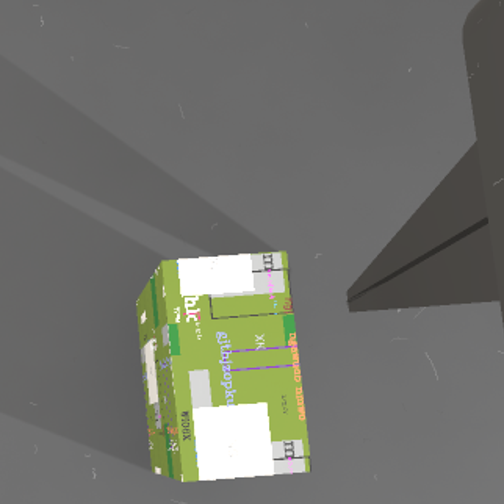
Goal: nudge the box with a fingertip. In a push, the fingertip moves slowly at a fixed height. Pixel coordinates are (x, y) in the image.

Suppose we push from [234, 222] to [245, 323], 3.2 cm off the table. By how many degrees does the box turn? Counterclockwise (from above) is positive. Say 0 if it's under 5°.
-8

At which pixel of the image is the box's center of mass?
[211, 374]

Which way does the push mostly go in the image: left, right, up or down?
down
